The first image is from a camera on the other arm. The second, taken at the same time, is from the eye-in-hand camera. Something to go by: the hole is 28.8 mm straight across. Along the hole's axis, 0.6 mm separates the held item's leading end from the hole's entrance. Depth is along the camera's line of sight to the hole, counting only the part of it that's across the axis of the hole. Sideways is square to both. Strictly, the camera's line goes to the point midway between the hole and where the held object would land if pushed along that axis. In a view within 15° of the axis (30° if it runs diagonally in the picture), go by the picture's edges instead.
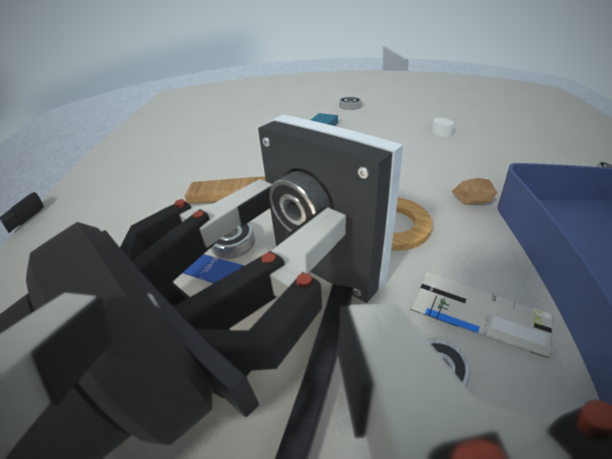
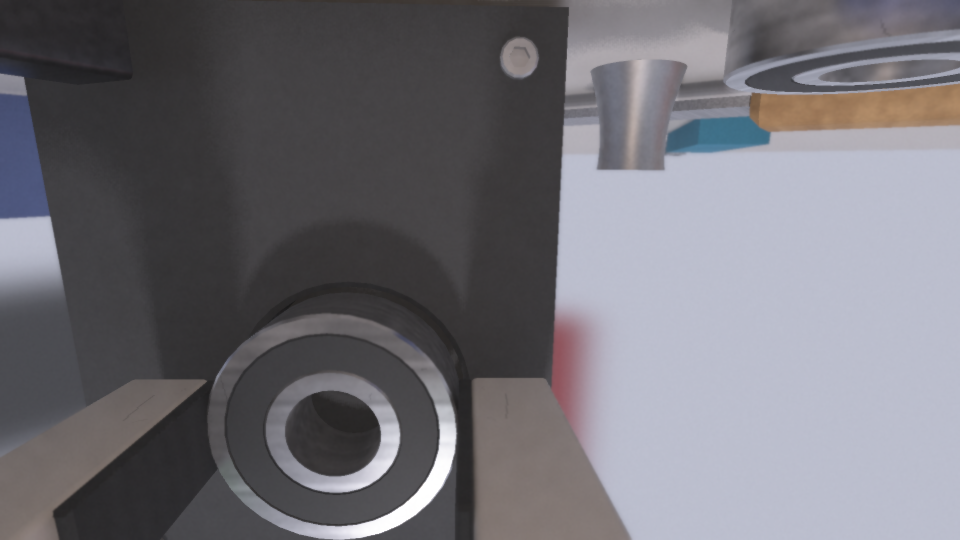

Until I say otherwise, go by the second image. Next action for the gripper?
It's lined up and straight, so slide it straight in.

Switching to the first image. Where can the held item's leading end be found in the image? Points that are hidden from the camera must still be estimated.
x=305, y=200

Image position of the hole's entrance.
x=306, y=199

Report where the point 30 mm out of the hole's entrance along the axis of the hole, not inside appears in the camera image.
x=256, y=235

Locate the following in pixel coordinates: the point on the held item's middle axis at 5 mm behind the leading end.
x=298, y=205

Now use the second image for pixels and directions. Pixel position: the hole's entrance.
x=354, y=394

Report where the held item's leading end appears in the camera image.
x=352, y=396

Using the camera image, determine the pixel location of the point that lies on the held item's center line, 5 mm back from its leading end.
x=342, y=416

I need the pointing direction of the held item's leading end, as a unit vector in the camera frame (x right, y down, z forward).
[-0.03, -0.21, 0.98]

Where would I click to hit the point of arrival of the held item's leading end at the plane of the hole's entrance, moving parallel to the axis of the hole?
x=353, y=394

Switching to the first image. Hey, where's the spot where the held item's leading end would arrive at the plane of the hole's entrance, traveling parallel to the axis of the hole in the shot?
x=306, y=199
